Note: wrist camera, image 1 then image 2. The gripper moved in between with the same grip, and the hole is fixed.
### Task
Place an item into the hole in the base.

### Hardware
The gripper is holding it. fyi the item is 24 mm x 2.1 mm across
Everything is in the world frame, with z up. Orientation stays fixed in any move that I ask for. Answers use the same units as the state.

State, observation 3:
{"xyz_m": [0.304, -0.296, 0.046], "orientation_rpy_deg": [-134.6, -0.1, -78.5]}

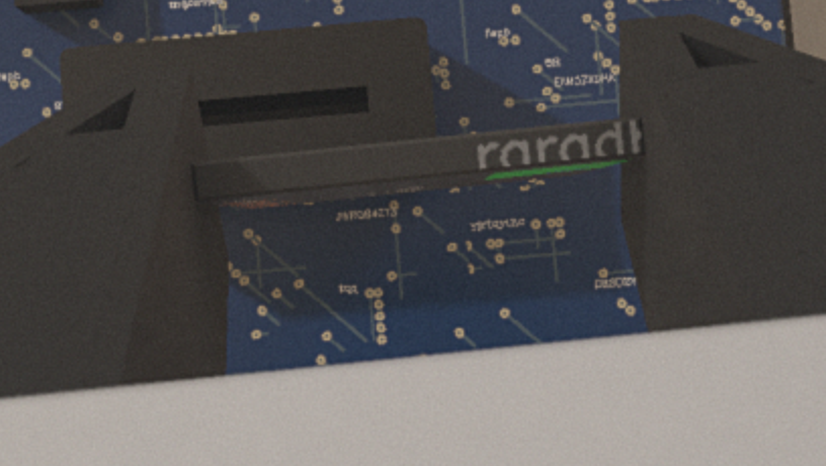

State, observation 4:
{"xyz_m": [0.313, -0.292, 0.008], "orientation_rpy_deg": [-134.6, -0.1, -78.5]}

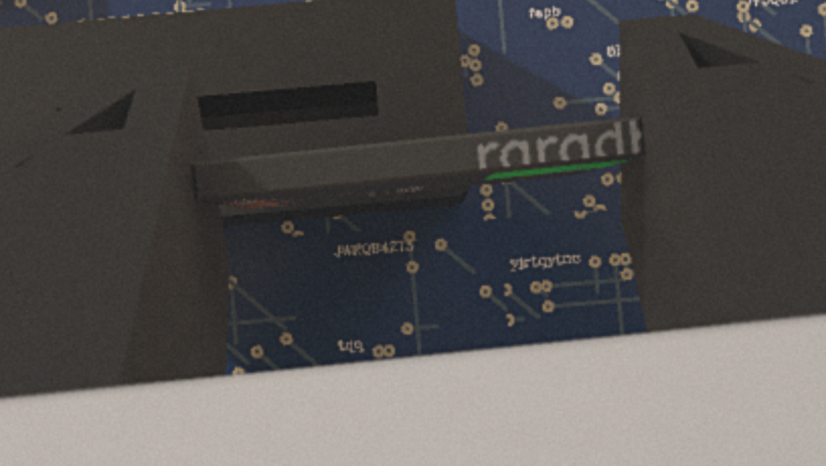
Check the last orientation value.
[-134.6, -0.1, -78.5]
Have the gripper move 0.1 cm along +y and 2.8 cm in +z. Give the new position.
[0.313, -0.291, 0.036]
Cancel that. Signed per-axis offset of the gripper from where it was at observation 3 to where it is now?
[0.009, 0.004, -0.038]
